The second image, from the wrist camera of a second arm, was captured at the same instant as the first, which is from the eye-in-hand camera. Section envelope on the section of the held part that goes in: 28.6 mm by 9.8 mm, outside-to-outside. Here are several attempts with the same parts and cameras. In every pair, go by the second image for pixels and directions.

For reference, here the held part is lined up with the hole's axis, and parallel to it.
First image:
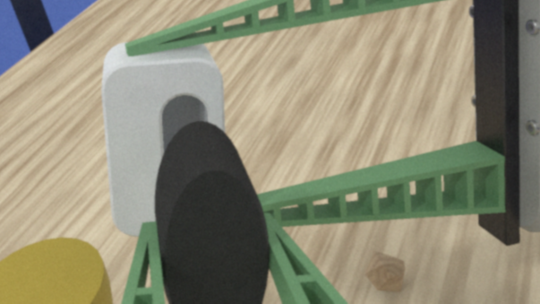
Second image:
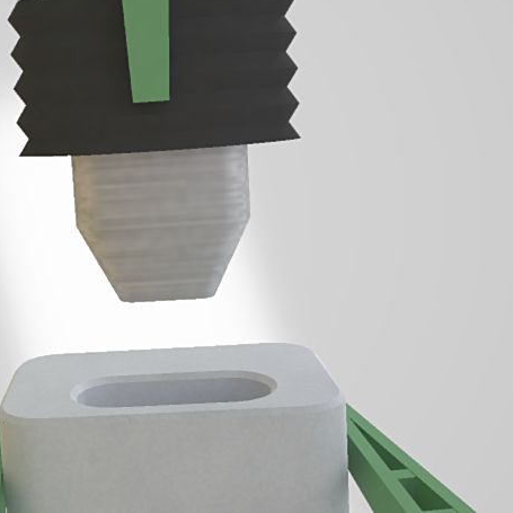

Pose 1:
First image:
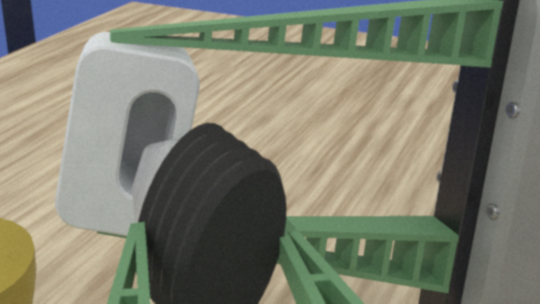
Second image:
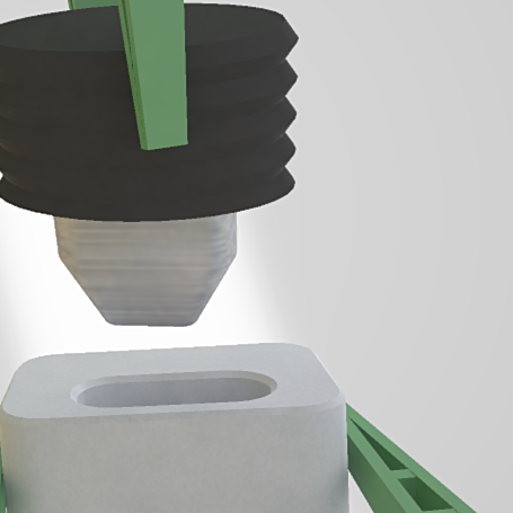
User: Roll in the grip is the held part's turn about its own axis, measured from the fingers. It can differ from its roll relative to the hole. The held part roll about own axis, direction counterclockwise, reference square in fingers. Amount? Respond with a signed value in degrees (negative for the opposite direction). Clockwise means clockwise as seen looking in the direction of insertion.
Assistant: -22.5
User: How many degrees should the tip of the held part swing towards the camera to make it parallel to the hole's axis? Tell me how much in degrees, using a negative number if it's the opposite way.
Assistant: 21.5
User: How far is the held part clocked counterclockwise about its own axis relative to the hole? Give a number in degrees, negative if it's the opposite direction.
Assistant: -7.9

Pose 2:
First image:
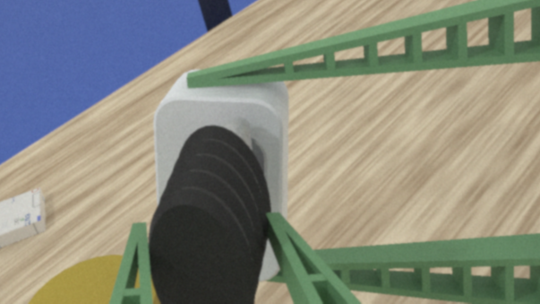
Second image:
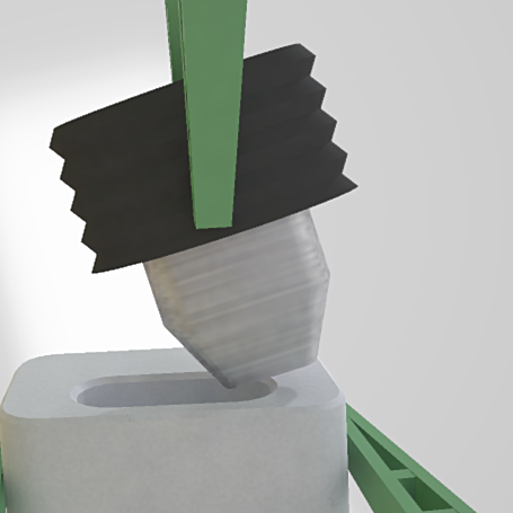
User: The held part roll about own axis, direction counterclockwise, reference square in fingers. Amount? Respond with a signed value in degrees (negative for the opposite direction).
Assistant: 5.2
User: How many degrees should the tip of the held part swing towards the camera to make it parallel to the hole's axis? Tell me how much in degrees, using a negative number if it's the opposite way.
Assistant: -2.7
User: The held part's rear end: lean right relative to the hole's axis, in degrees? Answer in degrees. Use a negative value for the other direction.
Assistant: -15.2
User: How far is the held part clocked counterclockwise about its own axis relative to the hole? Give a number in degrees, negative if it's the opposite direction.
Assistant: 1.1
